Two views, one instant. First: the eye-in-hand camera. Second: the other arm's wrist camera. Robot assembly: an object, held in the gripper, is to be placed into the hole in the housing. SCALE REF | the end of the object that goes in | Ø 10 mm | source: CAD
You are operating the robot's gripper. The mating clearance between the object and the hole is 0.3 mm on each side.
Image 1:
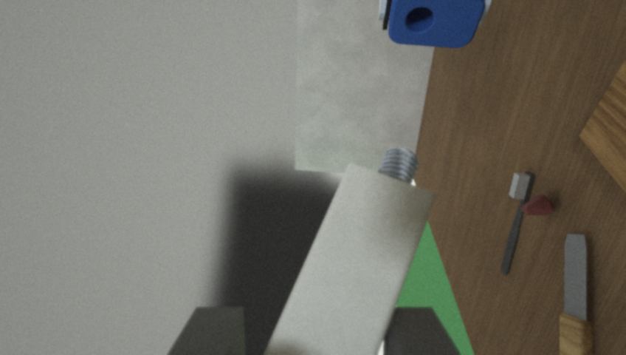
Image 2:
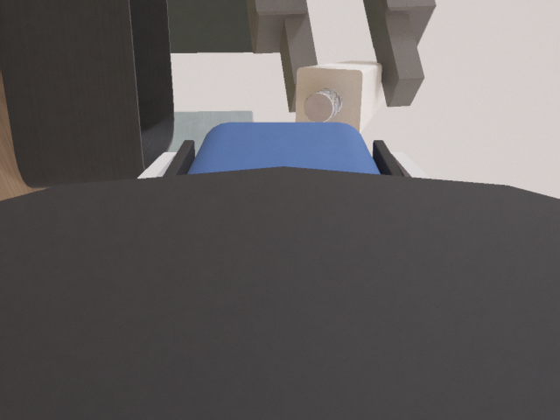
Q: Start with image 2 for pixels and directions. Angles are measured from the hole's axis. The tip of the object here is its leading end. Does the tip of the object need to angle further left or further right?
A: Further right

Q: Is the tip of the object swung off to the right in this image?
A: No.

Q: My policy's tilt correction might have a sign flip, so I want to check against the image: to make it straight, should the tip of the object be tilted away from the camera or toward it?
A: The tip should be tilted away from the camera.

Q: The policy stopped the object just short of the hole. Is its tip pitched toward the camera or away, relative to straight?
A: Its tip is pitched toward the camera.

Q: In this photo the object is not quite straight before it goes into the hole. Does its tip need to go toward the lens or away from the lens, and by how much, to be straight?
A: Away from the lens, 7°

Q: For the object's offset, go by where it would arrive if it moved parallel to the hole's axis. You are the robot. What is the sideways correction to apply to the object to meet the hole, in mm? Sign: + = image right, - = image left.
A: -5 mm

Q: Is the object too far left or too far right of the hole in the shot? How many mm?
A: Right, 5 mm
